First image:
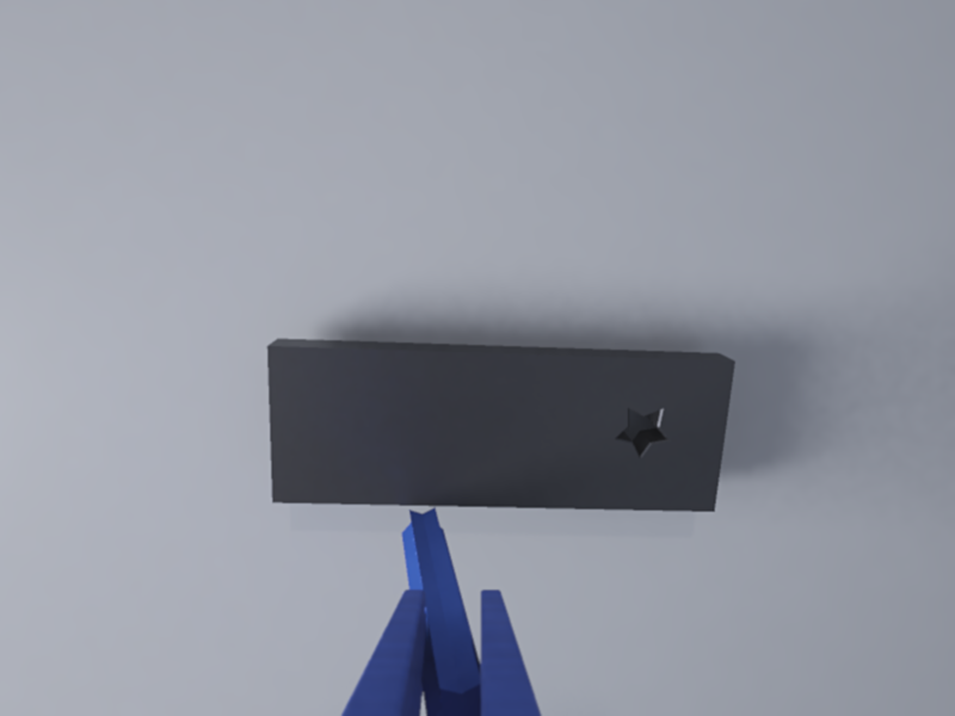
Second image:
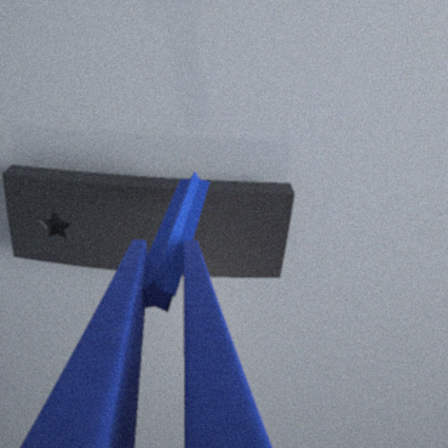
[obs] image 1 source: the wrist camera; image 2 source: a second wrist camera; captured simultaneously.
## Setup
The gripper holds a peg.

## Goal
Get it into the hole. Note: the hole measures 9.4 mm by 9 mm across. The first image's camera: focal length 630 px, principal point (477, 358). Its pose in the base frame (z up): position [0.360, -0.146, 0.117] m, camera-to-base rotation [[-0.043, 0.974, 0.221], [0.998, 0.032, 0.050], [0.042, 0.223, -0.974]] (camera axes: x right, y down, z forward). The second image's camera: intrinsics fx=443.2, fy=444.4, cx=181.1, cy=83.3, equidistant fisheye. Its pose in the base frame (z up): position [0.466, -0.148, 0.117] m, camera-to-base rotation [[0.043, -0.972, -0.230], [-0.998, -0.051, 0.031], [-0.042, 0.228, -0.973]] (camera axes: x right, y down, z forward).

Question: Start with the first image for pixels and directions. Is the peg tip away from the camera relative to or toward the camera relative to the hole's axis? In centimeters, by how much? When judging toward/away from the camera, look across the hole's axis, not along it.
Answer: away, 0.4 cm

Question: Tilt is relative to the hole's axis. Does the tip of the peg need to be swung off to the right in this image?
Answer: Yes.
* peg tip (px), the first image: (422, 524)
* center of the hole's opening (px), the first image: (643, 431)
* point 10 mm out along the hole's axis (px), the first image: (661, 451)
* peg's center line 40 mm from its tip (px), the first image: (455, 681)
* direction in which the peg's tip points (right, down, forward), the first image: [-0.18, -0.21, 0.96]
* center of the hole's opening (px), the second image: (55, 226)
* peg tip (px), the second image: (194, 184)
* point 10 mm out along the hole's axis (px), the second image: (45, 245)
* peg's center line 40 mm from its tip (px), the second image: (160, 281)
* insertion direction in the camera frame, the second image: [0.04, -0.23, 0.97]
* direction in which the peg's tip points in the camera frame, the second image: [0.18, -0.23, 0.96]
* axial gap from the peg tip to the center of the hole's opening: 0.2 cm
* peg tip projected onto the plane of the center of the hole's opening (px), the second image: (194, 181)
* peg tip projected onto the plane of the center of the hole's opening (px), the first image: (423, 519)

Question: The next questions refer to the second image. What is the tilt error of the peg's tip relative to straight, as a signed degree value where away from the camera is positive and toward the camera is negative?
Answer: -3°

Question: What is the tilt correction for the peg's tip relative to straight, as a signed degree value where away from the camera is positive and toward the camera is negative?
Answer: +3°

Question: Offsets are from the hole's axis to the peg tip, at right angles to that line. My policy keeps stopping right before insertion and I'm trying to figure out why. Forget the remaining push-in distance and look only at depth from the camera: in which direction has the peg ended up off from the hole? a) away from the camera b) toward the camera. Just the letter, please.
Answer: b

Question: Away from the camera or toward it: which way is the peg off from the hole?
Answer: toward
